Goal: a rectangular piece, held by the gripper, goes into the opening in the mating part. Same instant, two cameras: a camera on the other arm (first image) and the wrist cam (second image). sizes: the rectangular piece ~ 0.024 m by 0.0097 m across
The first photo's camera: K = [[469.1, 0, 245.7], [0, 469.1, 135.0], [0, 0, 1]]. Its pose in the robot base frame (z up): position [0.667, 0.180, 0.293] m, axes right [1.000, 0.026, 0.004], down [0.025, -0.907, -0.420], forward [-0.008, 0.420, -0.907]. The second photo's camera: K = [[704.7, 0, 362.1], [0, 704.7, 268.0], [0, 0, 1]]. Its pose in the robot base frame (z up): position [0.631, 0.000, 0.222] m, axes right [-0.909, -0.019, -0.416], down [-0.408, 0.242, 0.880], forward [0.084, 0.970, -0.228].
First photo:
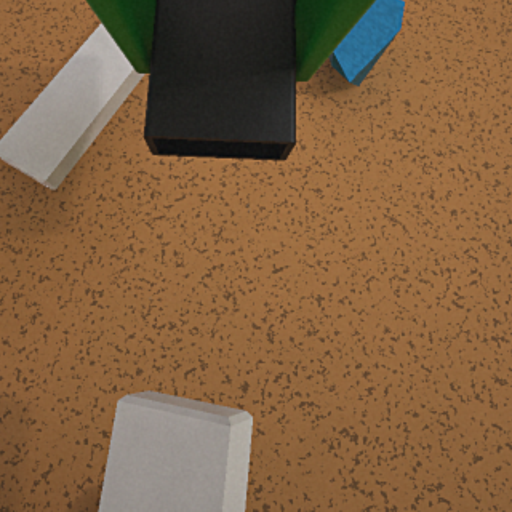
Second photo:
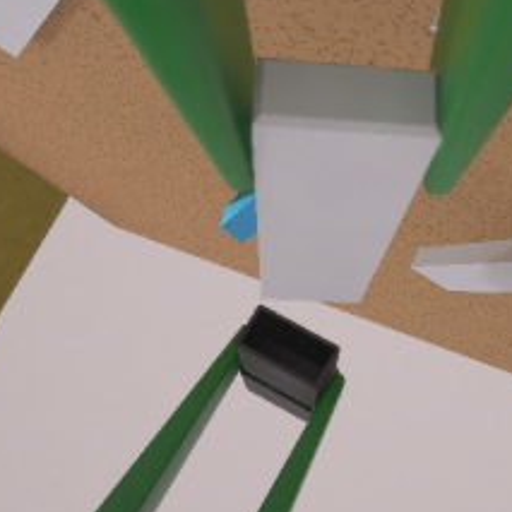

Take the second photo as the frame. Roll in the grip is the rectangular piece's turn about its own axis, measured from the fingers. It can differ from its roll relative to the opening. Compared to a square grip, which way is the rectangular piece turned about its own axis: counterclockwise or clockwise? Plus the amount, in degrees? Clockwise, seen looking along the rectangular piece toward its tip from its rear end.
0 deg

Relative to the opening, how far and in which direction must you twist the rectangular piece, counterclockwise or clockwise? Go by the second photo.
Twist it 28° clockwise.

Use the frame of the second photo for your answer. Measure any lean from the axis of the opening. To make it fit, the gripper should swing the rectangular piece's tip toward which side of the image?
Right

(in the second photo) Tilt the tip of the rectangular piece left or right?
Right

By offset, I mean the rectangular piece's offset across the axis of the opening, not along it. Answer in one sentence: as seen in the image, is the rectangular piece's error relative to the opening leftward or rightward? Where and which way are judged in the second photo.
Its error is rightward.

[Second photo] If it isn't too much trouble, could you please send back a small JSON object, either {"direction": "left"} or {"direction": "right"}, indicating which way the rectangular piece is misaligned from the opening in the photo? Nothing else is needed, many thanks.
{"direction": "right"}

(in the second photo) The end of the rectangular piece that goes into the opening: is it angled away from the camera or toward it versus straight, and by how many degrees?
Away from the camera, 5°

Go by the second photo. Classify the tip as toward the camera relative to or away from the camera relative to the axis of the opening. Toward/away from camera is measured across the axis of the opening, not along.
Away

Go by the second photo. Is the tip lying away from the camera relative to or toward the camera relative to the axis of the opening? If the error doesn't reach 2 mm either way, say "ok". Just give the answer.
Away
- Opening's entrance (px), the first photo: (220, 149)
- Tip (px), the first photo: (185, 402)
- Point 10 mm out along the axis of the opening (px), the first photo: (217, 197)
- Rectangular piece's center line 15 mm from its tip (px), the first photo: (173, 497)
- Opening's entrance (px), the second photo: (287, 345)
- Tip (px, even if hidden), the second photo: (311, 283)
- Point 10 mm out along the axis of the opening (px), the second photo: (287, 337)
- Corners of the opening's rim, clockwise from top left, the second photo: (261, 309), (335, 349), (315, 383), (240, 342)
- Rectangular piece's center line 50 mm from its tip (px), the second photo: (326, 210)
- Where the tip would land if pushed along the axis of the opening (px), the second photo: (309, 336)
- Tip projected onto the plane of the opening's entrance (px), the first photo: (199, 155)

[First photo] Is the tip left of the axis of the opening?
Yes

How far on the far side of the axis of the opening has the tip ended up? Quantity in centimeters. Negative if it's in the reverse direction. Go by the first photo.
0.61

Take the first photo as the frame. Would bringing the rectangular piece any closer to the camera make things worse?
No
